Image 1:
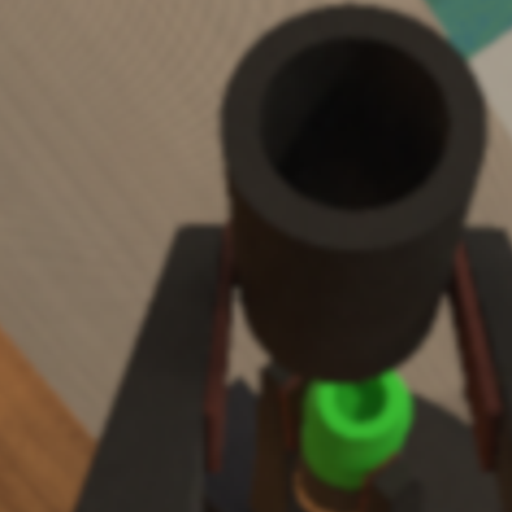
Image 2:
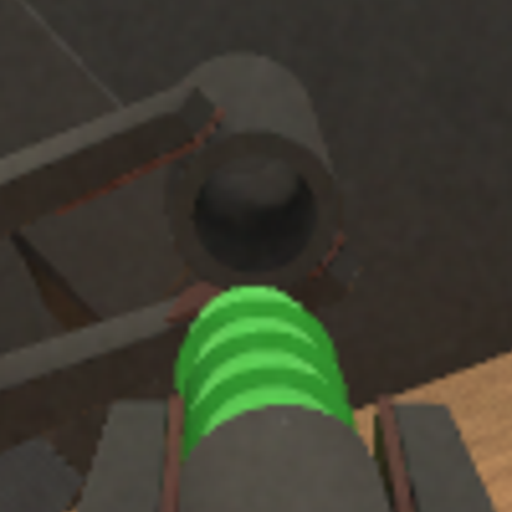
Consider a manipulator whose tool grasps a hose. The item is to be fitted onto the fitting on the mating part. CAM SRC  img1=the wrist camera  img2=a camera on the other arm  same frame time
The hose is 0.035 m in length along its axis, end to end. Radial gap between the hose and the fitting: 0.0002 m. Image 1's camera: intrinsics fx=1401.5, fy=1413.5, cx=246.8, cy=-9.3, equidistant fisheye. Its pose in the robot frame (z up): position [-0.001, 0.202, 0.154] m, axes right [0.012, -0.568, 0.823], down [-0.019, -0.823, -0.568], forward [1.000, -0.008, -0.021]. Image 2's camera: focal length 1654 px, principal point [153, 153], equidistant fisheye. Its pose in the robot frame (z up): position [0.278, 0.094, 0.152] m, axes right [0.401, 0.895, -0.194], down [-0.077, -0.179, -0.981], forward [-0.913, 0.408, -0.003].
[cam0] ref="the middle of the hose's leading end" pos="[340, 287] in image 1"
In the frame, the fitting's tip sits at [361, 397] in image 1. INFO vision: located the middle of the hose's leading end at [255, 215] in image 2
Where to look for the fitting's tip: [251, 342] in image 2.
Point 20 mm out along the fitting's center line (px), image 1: [371, 352]
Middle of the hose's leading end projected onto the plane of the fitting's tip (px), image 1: [327, 390]
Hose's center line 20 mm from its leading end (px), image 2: [245, 159]
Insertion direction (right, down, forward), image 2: [0.02, 0.28, -0.96]
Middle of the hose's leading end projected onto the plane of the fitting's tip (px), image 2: [290, 368]
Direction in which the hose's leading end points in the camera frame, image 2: [0.00, 0.29, -0.96]

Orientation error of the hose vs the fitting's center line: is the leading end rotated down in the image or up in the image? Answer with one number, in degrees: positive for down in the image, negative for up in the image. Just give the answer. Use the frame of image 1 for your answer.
+1

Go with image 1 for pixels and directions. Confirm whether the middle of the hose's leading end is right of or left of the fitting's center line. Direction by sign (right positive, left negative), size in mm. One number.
-3.9

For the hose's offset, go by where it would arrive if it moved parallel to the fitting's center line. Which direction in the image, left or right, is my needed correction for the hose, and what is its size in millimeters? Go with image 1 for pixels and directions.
Right, 3.9 mm

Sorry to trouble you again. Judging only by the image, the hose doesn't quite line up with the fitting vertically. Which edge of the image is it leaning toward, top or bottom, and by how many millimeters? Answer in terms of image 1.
Top, 0.9 mm

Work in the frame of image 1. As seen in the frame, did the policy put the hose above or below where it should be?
Above
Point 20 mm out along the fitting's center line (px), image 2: [236, 258]
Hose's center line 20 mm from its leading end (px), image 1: [347, 204]
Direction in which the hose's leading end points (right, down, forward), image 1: [0.03, 0.51, 0.86]

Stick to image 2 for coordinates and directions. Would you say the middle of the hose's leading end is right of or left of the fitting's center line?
Right

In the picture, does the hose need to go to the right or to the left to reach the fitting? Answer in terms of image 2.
It needs to go to the left.
